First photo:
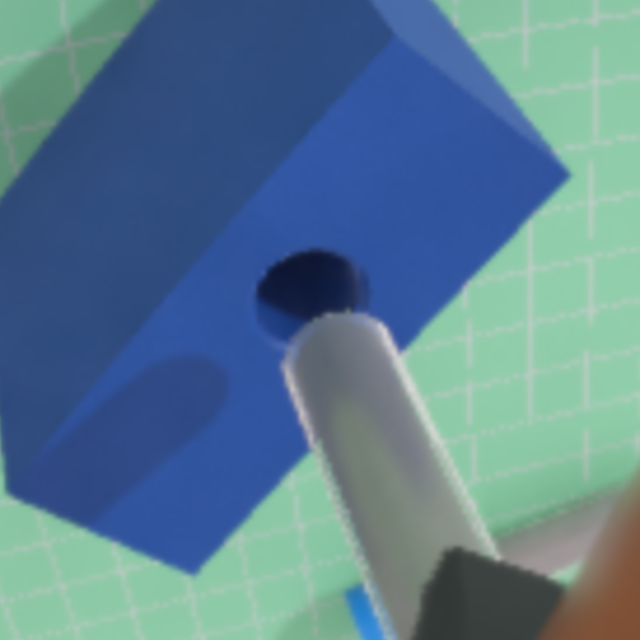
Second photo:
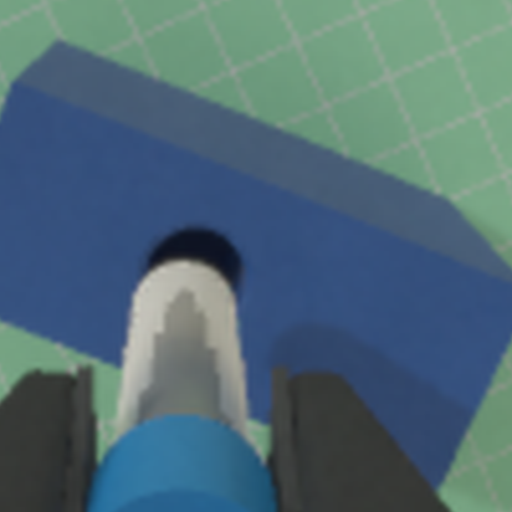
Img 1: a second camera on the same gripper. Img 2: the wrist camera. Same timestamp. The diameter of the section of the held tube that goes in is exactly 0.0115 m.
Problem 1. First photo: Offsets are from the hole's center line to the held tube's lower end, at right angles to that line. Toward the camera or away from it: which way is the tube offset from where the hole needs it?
Toward
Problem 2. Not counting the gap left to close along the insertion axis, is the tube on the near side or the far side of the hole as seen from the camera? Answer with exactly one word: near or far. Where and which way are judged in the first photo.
near
